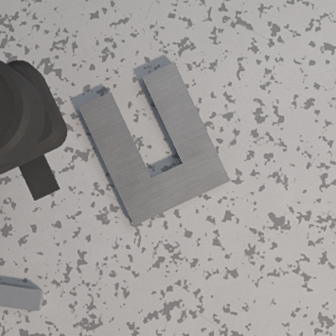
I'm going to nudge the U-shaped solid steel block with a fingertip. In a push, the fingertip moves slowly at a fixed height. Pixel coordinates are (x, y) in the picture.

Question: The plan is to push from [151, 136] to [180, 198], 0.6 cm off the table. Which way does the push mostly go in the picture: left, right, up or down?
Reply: down

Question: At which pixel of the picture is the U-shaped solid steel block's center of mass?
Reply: [156, 149]

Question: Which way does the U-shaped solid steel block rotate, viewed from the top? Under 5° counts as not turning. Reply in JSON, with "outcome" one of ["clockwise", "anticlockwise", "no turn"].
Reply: {"outcome": "no turn"}
